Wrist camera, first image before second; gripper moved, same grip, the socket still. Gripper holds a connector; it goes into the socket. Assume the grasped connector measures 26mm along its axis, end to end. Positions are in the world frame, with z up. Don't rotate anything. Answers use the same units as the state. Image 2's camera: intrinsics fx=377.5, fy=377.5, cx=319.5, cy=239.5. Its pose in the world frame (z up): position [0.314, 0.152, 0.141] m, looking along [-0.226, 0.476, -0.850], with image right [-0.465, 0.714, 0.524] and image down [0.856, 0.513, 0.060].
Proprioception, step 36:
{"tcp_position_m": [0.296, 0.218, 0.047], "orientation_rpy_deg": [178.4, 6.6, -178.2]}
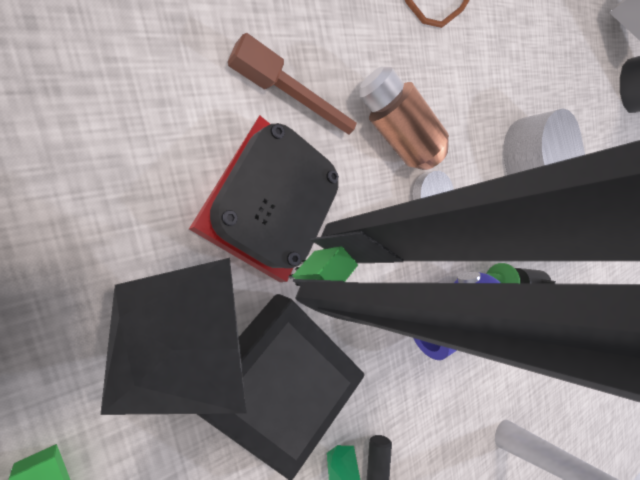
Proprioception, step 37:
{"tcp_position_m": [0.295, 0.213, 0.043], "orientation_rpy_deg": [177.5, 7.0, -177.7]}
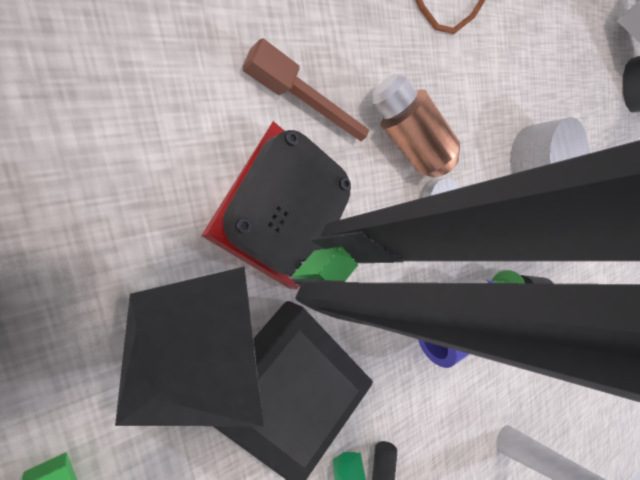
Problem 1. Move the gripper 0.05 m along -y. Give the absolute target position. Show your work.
Now at [0.295, 0.213, 0.043]
Move by [0.000, -0.050, 0.000]
x: 0.295 + 0.000 = 0.295
y: 0.213 - 0.050 = 0.163
z: 0.043 + 0.000 = 0.043
Final answer: [0.295, 0.163, 0.043]
